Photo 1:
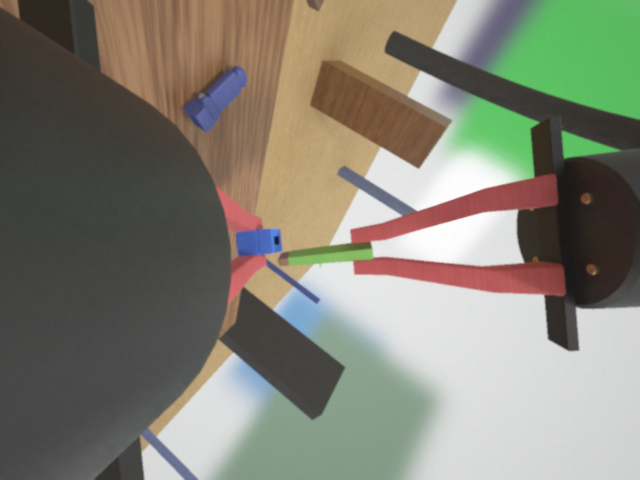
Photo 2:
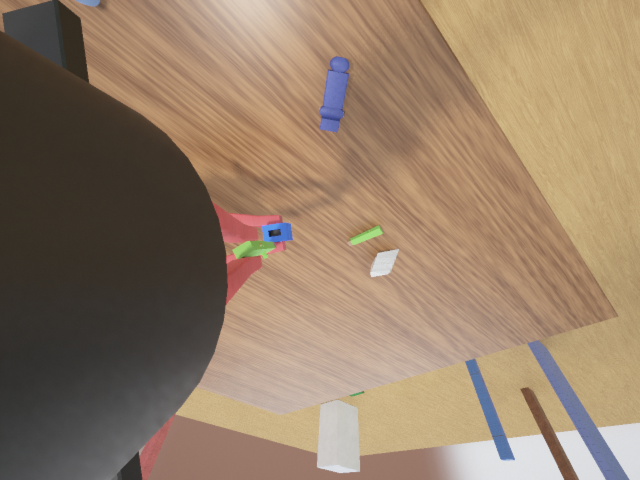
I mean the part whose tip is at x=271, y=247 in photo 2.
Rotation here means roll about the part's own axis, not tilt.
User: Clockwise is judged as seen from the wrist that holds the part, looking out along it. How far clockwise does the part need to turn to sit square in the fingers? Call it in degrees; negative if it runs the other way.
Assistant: 22
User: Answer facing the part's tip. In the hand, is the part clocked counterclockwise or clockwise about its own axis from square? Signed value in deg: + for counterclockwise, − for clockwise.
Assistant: -22
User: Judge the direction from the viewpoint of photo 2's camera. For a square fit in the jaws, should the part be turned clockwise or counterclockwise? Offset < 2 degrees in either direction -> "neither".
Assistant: clockwise
